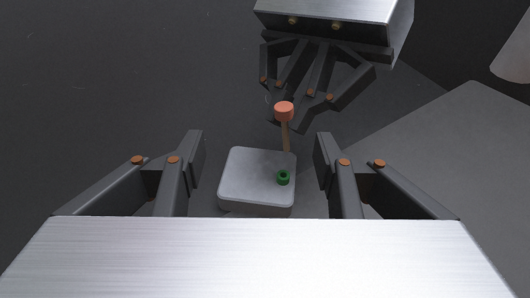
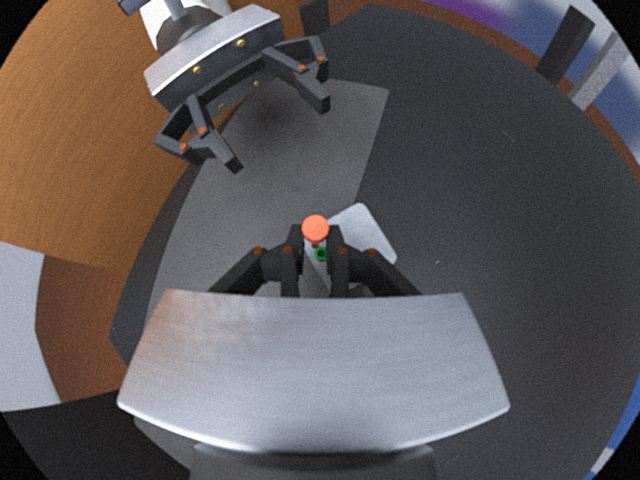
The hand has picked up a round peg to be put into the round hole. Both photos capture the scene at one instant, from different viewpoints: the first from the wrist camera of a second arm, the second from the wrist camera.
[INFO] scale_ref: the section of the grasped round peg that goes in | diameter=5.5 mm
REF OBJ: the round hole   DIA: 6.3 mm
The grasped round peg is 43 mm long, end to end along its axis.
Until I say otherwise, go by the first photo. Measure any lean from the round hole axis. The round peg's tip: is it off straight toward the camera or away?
Toward, by 3.2°.

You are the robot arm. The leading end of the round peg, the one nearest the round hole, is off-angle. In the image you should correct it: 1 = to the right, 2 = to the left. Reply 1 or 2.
2
